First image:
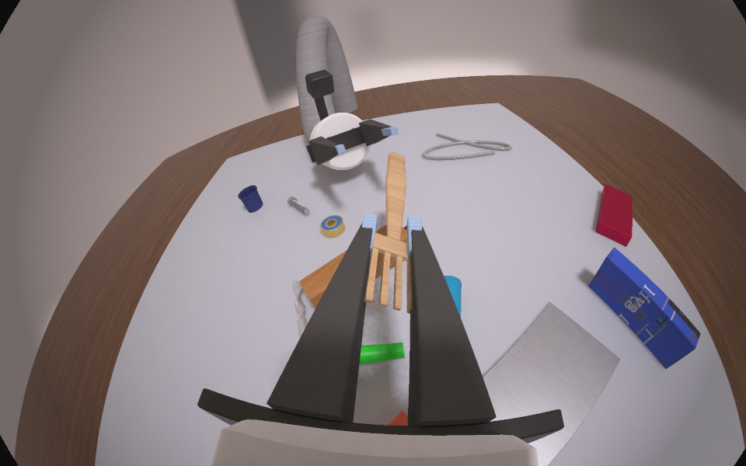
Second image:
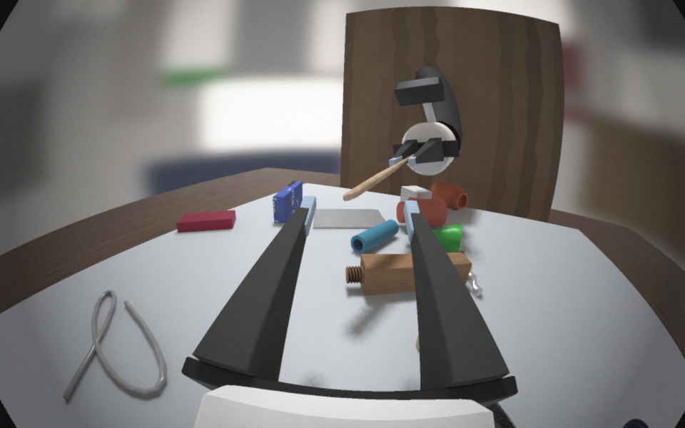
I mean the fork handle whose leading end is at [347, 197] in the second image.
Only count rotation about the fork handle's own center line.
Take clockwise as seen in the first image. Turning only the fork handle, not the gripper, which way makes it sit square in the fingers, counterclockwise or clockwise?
counterclockwise

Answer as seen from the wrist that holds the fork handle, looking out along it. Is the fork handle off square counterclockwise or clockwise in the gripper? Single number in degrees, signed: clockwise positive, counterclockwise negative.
19
